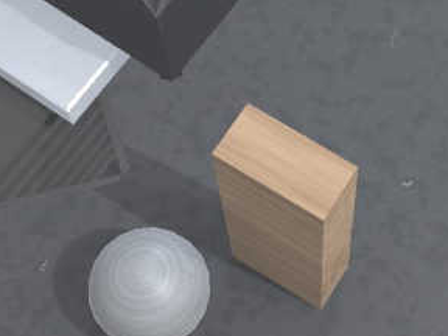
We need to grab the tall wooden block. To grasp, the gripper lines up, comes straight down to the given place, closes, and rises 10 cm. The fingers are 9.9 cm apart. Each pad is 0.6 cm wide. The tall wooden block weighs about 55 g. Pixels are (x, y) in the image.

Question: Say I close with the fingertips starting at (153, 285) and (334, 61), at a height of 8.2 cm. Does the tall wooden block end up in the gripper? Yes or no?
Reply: Yes
